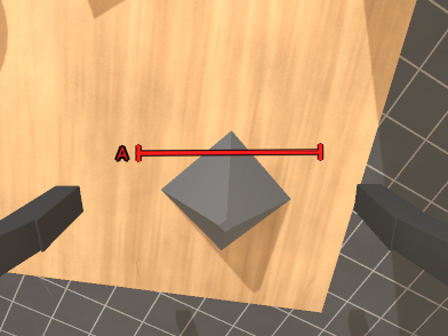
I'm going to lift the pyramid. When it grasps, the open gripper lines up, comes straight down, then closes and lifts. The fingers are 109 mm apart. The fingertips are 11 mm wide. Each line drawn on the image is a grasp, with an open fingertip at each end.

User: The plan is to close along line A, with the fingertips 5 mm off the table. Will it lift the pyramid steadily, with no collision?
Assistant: No
